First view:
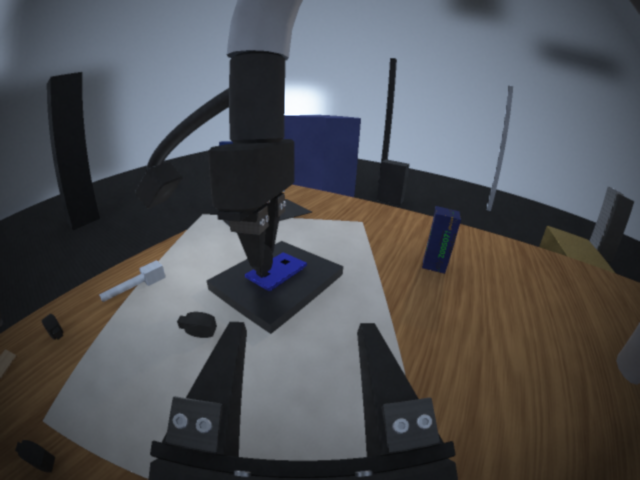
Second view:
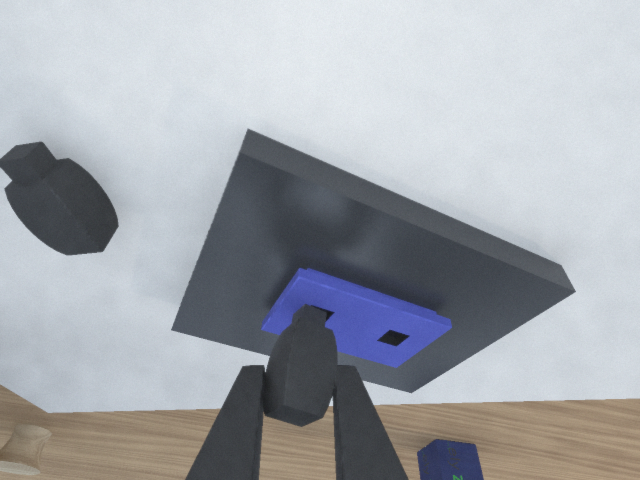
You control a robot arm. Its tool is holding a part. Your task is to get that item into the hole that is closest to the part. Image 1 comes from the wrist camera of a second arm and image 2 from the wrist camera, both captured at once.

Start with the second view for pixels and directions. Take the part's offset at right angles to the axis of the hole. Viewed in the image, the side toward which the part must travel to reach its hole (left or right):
Right

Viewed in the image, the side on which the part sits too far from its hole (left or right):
Left

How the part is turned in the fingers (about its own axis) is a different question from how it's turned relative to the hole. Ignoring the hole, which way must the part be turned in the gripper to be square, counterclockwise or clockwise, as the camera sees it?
It must be turned counterclockwise in the gripper.

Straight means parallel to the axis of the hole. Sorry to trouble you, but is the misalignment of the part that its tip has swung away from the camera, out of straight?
No

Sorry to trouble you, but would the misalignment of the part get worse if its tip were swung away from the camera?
No

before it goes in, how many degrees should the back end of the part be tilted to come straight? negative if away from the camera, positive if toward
+3°

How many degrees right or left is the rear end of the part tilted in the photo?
5° left.

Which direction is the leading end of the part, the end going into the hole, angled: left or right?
right

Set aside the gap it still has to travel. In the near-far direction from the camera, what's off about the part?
It's too near the camera.

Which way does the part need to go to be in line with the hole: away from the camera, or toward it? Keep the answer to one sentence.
It needs to go away from the camera.
